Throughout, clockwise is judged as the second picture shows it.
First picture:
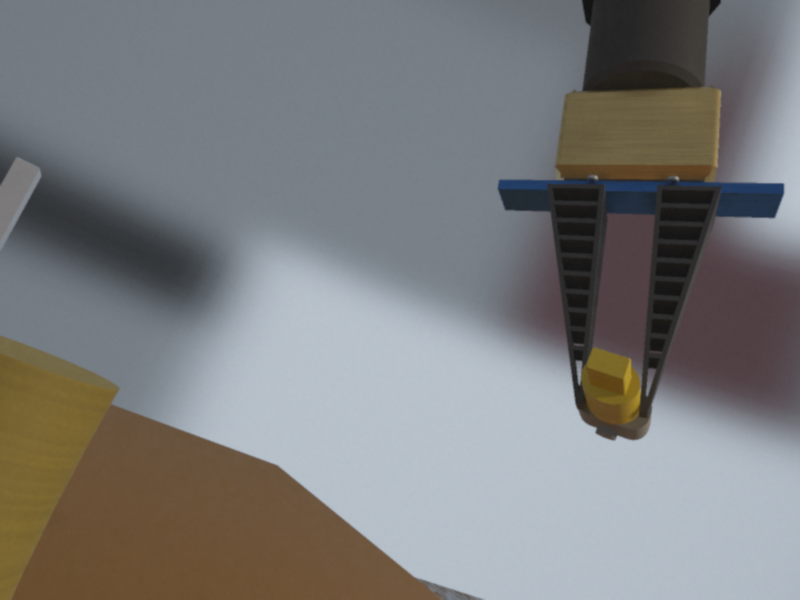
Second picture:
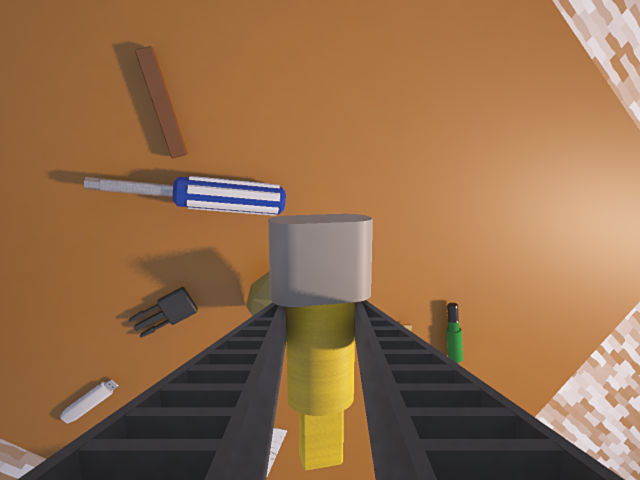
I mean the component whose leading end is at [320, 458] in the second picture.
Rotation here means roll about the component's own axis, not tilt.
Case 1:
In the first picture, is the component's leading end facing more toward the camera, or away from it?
toward

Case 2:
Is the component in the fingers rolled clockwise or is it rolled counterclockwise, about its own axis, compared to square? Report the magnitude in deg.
counterclockwise, 13 deg

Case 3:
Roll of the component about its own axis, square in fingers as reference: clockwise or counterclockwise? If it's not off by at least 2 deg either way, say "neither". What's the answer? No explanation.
counterclockwise
